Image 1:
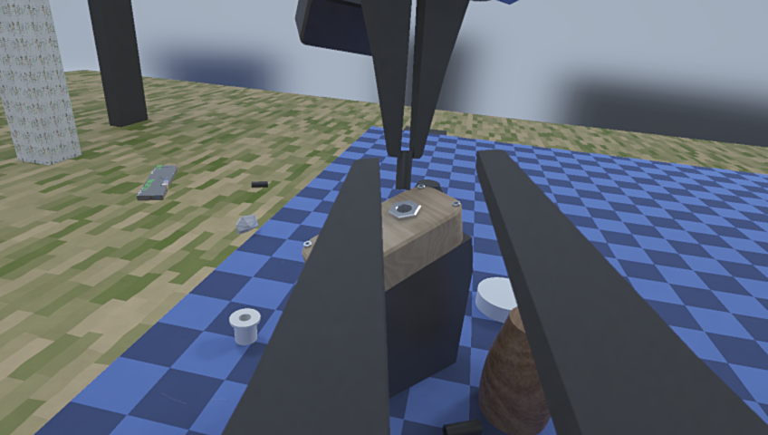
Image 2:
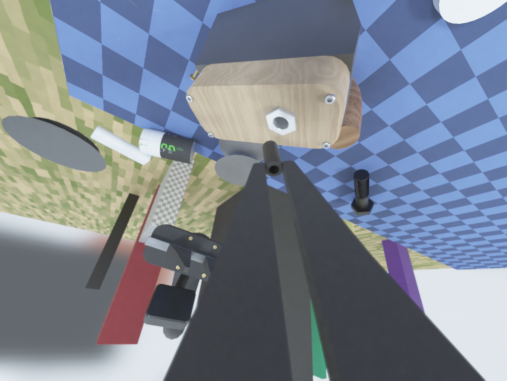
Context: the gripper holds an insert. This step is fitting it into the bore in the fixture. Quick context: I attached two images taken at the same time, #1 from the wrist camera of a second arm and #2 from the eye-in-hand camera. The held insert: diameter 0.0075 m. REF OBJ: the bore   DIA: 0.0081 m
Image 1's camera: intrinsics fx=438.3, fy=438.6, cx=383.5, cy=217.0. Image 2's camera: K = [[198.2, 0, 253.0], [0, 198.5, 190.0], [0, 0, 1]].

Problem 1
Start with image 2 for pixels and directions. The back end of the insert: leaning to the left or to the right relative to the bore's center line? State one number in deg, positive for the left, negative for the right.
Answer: -16
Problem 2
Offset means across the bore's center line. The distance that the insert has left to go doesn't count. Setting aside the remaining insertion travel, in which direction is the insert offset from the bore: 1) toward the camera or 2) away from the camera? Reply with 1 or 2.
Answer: 2
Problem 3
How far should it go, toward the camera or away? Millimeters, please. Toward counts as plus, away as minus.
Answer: +3.8 mm
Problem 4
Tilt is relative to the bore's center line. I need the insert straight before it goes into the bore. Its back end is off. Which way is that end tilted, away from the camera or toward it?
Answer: Toward the camera.
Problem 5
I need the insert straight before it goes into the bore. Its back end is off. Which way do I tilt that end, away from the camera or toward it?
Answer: Away from the camera.
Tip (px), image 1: (402, 189)
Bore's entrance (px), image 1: (404, 208)
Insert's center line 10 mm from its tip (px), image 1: (404, 169)
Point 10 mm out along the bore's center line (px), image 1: (402, 191)
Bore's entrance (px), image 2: (280, 123)
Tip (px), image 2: (270, 147)
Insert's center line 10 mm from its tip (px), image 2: (272, 158)
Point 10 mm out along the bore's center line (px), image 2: (274, 138)
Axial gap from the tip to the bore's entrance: 12.9 mm
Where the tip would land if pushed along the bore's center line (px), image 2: (277, 128)
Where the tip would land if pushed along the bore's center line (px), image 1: (405, 212)
